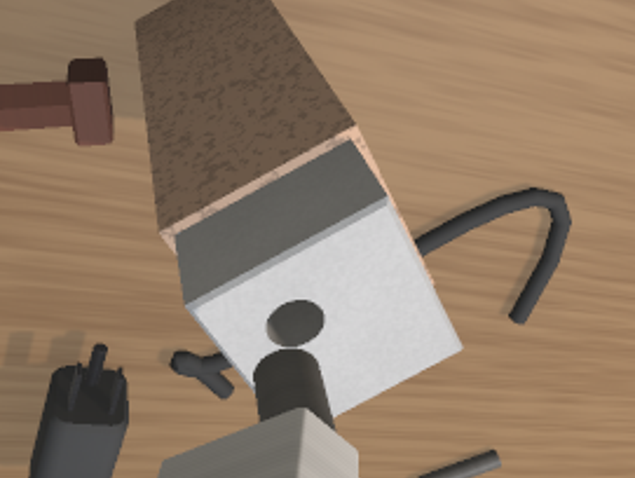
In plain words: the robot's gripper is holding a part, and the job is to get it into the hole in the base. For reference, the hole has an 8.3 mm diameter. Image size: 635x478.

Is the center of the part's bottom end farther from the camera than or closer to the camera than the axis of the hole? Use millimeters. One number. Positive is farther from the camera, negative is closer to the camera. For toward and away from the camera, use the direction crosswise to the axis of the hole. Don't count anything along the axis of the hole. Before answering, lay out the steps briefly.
Tip at [286, 373], hole at [295, 323]
Gap along the axis ≈ 12.3 mm
Pushed straight in, it lands at [267, 309]
Its miss has a component of 22.8 px closer to the camera
Scale that way ≈ 5.59 px/mm
Offset = 22.8 / 5.59 = 4.1 mm
Final answer: -4.1

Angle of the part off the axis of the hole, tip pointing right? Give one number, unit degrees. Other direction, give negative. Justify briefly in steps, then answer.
Tip at [286, 373]
10 mm back along its center line: [299, 438]
If it were straight, that would be at [305, 438]
The difference has a component of 5.9 px left
At about 9.32 px/mm, that's 5.9 / 9.32 = 0.6 mm
Its rear end leans asin(0.6 / 10) = 3° that way, so its tip points right
Final answer: 3
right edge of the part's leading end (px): [318, 364]
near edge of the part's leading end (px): [278, 349]
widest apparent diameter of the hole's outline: 61 px
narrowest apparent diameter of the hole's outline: 45 px
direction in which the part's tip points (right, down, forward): [-0.17, -0.51, 0.84]
